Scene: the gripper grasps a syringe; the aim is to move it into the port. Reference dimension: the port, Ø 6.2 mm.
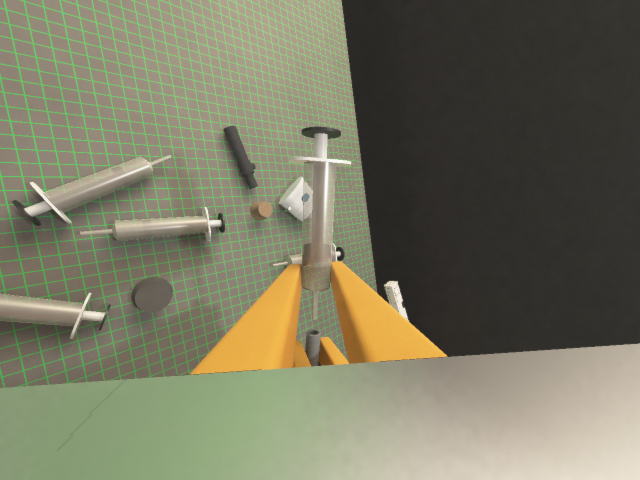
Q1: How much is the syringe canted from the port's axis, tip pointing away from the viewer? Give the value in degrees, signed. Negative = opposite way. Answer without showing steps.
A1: 6

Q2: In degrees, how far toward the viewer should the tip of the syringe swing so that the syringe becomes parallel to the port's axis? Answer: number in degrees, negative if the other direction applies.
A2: 6

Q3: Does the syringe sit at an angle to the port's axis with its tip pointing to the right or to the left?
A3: right

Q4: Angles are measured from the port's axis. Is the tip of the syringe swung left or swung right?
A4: It's swung right.

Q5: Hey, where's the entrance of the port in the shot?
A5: x=313, y=332

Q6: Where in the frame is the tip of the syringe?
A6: x=314, y=318

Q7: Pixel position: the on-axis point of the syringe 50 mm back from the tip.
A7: x=317, y=242

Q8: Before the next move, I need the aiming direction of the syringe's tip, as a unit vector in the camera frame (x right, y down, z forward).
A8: [-0.04, 0.98, 0.21]

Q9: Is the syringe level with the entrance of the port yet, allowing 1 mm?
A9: no

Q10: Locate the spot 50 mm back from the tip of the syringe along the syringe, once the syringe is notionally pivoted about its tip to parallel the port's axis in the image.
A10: x=320, y=241
